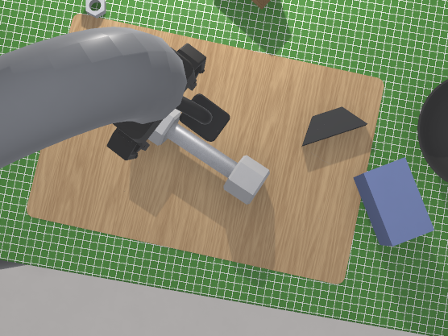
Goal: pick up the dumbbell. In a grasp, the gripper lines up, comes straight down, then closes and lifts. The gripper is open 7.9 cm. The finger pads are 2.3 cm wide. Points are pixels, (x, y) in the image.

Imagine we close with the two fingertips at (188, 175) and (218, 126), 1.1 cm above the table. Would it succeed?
Yes
